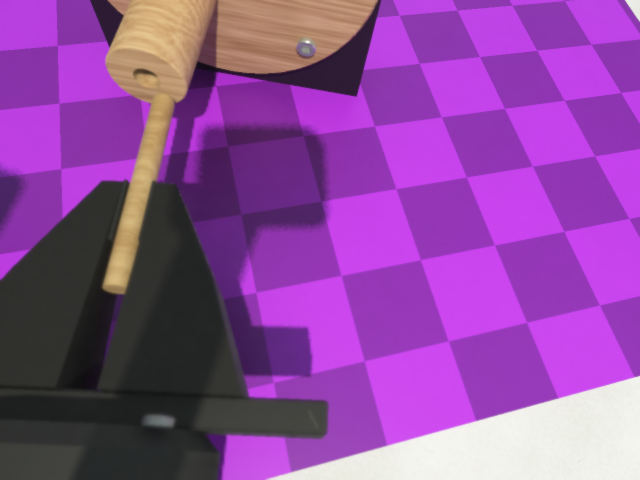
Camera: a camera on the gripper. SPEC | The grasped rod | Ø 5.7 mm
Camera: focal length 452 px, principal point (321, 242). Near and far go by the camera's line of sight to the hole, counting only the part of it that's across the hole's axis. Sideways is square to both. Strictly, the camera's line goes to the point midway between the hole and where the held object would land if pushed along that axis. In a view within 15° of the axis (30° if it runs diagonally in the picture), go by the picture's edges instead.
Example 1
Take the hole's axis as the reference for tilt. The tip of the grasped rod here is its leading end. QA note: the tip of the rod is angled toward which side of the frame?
Left
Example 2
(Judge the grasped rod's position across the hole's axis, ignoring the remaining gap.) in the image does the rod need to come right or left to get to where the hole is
left
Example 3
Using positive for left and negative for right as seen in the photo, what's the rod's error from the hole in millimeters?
-5.5 mm
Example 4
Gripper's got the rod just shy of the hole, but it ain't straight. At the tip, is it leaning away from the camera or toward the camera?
Away
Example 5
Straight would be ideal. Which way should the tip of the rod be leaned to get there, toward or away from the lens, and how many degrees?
Toward the lens, 4°
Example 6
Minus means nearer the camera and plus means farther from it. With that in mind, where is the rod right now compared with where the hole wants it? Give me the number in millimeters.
+3.1 mm
